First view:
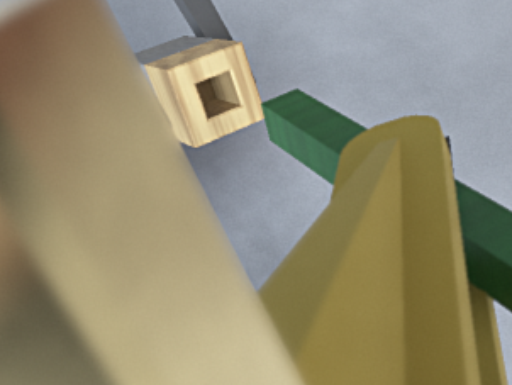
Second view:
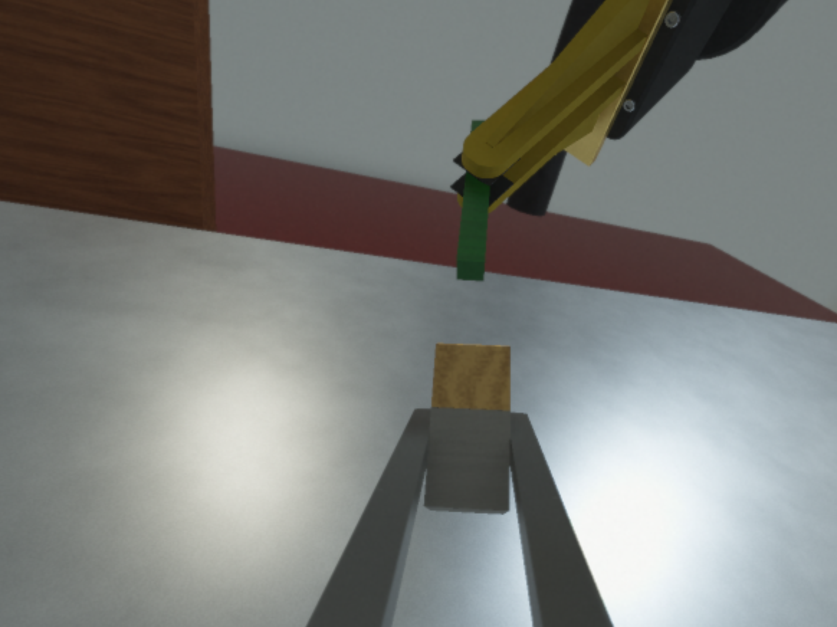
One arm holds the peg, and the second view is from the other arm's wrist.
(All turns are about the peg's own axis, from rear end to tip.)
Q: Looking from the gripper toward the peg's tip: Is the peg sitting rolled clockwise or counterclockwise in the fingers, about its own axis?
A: Clockwise
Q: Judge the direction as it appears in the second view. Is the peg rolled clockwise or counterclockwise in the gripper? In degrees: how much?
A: 6° counterclockwise
